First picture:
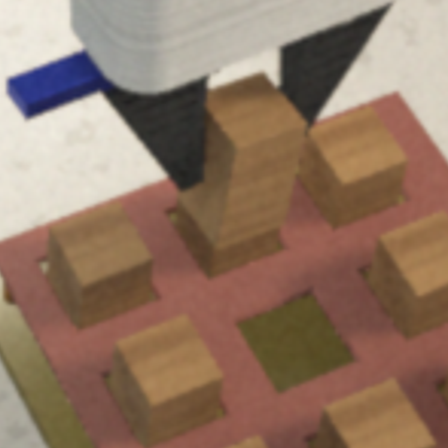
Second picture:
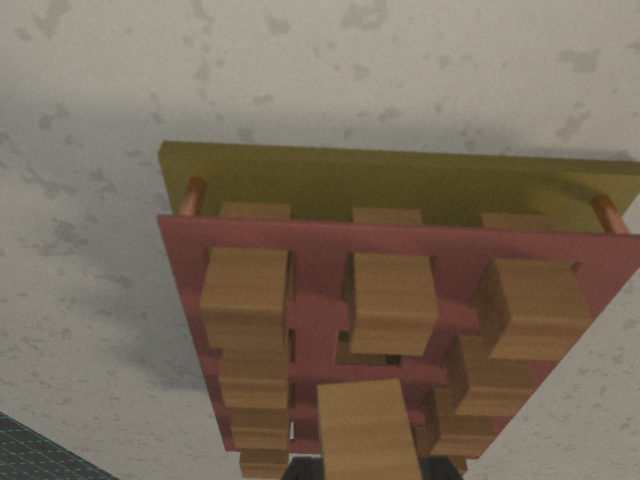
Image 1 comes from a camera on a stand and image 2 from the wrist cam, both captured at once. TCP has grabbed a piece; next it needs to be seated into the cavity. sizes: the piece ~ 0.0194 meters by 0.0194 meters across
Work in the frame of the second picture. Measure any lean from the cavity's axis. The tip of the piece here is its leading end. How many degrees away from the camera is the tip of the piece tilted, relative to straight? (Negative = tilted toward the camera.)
4°

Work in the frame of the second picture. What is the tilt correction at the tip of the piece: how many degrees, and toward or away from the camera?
4° toward the camera

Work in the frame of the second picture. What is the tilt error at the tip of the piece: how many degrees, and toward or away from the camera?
4° away from the camera

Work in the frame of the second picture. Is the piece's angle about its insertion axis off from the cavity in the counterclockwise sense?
Yes.

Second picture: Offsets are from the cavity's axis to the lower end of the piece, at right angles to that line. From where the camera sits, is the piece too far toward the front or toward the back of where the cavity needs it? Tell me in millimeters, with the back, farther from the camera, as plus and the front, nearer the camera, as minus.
-25.5 mm

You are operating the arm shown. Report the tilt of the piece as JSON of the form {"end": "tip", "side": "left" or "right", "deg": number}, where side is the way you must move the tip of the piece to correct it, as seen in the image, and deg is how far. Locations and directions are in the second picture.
{"end": "tip", "side": "right", "deg": 6}

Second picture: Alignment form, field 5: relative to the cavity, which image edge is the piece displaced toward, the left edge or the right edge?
Left edge

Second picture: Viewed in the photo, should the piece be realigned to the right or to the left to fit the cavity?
Right

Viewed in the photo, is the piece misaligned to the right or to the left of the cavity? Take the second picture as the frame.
Left
